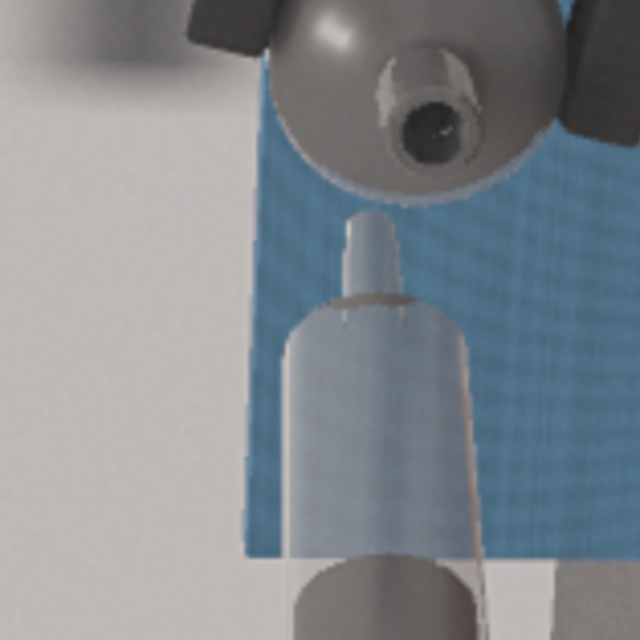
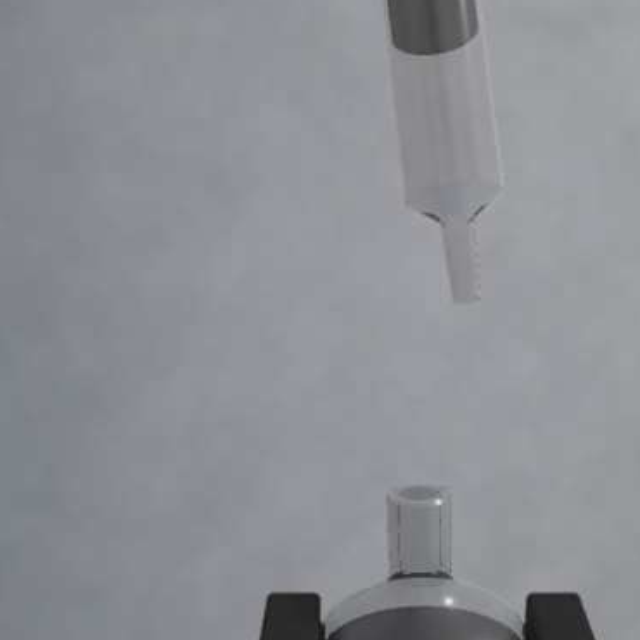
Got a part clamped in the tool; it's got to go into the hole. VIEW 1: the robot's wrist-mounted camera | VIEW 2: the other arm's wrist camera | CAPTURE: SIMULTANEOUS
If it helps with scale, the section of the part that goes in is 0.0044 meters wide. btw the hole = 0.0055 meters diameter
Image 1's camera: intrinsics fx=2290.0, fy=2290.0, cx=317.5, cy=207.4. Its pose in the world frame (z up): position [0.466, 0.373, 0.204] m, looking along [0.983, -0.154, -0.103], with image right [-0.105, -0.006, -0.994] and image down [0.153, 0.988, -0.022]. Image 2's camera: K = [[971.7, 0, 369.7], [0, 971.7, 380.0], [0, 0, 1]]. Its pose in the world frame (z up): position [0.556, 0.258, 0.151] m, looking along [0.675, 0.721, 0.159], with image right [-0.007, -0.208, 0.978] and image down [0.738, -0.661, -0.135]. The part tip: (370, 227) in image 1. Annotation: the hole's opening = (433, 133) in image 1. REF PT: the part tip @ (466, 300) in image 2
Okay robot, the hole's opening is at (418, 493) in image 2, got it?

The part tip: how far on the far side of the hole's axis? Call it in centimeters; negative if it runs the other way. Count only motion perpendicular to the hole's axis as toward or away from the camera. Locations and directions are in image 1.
-0.25
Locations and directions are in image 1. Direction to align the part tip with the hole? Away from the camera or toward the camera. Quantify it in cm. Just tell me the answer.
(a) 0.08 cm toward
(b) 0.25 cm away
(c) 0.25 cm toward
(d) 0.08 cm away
b
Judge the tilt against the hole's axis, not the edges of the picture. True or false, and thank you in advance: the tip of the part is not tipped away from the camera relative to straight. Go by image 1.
True
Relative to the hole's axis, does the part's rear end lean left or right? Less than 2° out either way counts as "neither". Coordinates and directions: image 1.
left
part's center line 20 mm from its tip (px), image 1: (378, 430)
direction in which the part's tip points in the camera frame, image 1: [-0.01, -0.66, 0.75]
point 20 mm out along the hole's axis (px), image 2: (414, 340)
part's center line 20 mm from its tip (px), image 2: (448, 146)
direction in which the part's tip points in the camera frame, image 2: [0.10, 0.99, -0.14]
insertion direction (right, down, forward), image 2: [0.03, 0.98, 0.22]
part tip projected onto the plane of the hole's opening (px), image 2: (469, 491)
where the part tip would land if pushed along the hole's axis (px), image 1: (357, 118)
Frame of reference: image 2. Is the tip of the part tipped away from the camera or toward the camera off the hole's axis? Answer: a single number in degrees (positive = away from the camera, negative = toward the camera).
-20
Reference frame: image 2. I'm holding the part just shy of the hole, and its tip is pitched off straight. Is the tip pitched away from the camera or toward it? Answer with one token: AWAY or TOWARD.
TOWARD
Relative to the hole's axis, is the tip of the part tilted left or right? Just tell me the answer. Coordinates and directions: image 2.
right
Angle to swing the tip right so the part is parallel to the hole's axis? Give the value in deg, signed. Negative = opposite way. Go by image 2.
-5
